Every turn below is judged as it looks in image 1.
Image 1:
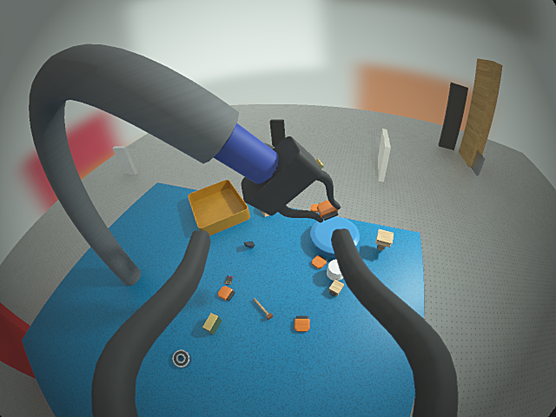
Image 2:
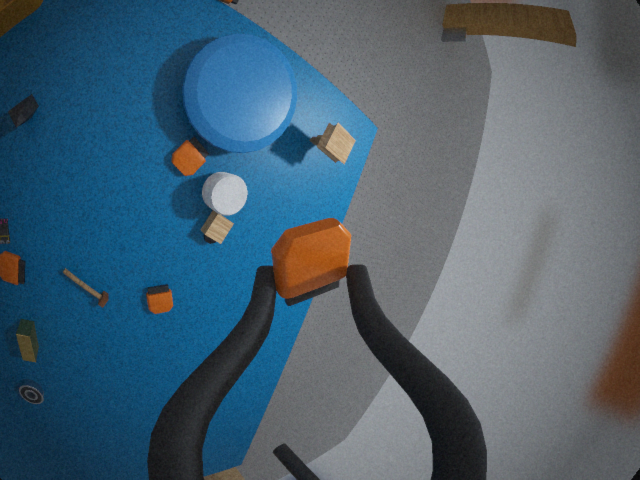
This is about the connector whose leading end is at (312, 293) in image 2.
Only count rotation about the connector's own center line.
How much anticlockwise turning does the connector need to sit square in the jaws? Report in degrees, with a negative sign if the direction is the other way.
26

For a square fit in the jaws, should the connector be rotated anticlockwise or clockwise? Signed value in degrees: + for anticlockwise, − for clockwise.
26

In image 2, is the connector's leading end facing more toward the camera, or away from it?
away
